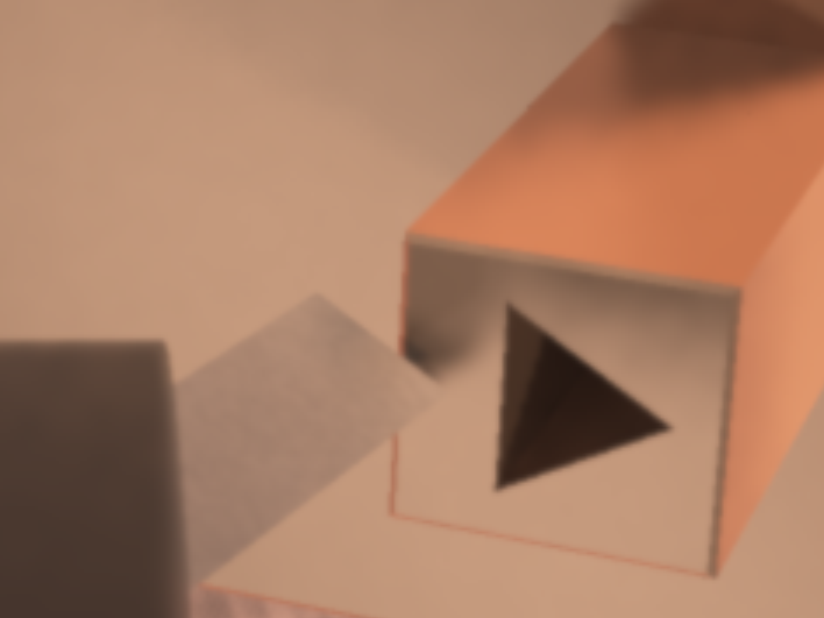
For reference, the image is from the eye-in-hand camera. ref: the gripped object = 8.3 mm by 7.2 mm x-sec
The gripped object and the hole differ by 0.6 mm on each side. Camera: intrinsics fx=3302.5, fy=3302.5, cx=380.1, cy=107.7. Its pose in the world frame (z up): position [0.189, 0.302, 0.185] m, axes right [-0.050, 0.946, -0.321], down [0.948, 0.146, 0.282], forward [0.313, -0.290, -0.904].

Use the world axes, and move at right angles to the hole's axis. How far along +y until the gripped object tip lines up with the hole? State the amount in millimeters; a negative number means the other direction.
10
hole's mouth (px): (558, 408)
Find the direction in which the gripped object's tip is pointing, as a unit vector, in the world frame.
[0.02, 0.12, -0.99]
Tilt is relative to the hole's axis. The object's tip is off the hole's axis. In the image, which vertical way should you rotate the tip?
Up
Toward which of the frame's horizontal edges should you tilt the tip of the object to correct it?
Toward the top edge
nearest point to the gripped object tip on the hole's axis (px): (548, 421)
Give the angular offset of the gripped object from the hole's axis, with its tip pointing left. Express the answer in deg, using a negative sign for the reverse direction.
-7
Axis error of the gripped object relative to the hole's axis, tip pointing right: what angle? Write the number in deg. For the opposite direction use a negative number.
7
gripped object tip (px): (360, 378)
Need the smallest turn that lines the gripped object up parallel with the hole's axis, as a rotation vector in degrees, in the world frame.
[-7, 1, 0]
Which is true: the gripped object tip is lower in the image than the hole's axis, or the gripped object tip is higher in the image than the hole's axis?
higher
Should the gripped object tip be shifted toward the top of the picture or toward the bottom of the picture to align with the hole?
down
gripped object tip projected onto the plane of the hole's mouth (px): (372, 365)
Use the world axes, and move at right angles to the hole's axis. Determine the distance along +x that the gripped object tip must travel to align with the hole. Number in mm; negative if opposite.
1
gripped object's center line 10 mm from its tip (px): (266, 445)
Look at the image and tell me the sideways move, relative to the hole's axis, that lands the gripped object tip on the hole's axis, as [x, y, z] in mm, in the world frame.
[0.5, 9.6, 0.0]
